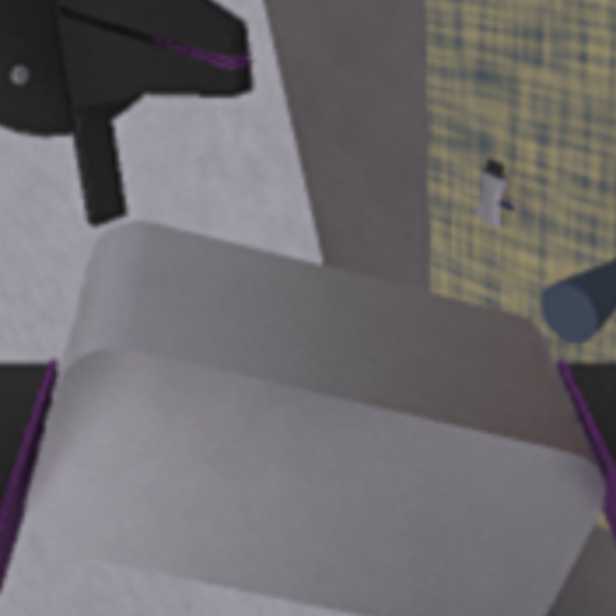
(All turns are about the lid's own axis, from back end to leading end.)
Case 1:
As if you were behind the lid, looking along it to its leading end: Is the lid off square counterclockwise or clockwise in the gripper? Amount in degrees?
17 deg clockwise
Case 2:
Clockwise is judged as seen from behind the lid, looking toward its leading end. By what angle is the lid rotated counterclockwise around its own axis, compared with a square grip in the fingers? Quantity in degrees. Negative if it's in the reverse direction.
-17
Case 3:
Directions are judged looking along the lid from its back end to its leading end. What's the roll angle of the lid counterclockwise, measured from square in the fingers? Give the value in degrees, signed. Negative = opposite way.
-17
